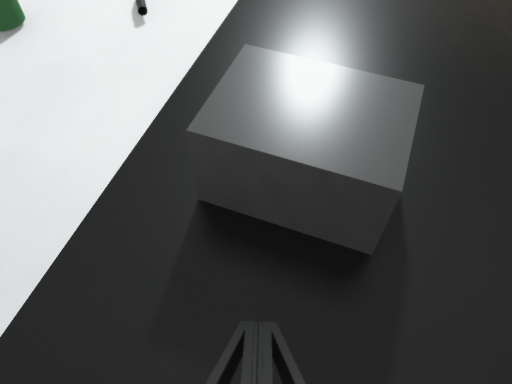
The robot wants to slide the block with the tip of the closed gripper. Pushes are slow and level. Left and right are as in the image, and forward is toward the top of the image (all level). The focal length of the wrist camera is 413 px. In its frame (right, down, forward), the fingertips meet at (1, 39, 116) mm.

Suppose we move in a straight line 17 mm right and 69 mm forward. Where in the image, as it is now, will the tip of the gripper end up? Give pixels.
(301, 151)

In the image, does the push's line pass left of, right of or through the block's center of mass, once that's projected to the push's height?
Through it

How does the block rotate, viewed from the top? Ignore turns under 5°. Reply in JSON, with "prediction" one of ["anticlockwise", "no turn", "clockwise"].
{"prediction": "no turn"}
